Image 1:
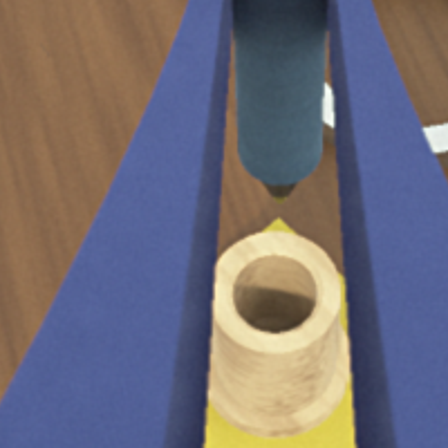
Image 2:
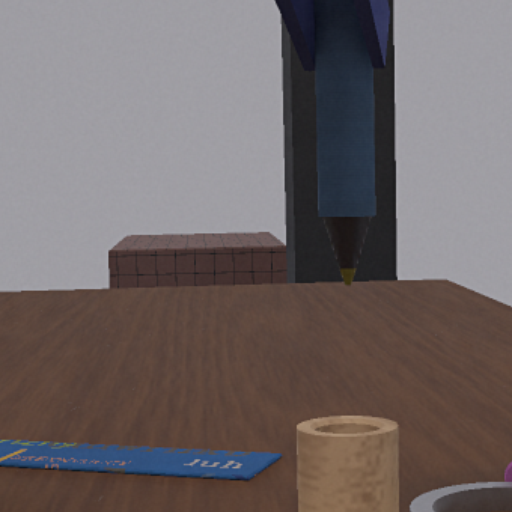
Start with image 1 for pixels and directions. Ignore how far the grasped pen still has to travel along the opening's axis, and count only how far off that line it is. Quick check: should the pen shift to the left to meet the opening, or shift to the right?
It should shift to the left.
